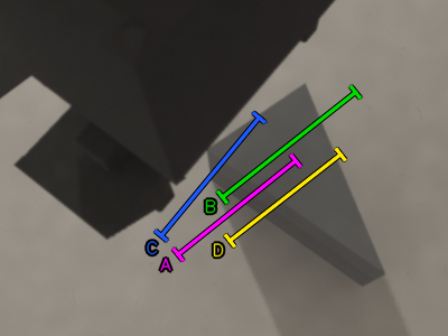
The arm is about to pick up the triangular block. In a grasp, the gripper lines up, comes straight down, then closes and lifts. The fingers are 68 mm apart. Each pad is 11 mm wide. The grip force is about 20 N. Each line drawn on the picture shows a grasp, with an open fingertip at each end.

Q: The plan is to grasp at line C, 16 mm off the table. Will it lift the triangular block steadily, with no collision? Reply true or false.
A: false
